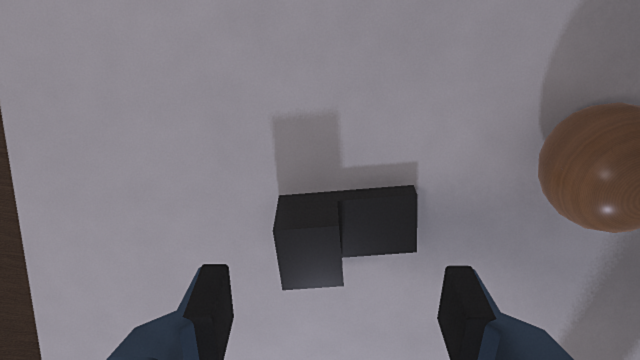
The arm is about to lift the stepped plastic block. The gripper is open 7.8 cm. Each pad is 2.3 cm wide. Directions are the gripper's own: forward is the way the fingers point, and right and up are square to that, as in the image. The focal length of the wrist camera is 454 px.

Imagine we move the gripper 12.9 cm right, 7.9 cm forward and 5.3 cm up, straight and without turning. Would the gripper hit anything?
Yes

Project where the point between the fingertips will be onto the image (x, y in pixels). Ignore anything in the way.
(604, 95)
